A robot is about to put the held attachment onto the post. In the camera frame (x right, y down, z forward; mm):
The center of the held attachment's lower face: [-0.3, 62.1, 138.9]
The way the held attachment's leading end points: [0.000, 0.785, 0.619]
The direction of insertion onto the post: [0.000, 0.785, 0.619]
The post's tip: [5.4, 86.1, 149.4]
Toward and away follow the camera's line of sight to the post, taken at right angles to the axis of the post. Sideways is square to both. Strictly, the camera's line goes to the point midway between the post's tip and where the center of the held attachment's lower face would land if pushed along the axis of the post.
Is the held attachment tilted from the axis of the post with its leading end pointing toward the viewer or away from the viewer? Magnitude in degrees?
0.0°

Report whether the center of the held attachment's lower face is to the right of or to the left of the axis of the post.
left

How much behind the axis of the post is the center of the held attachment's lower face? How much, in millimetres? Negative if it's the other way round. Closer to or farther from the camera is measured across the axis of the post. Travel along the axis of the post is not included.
6.4

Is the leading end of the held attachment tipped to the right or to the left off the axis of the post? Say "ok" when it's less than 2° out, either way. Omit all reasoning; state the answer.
ok
